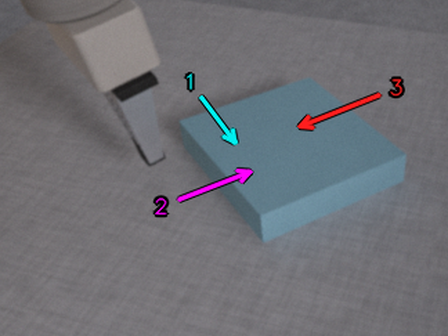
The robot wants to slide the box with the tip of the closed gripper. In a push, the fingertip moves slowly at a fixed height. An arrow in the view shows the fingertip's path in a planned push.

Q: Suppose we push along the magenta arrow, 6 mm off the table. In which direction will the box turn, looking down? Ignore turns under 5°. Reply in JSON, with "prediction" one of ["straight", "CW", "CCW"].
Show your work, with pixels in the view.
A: The push goes from (179, 199) to (250, 172).
In the view, it goes mostly right.
The center of mass is at (289, 150). Projected to the push's height, it's at (289, 156).
The push's line passes through the center of mass.
Pushing right, through the center of mass, slides it with almost no turn.
Answer: {"prediction": "straight"}
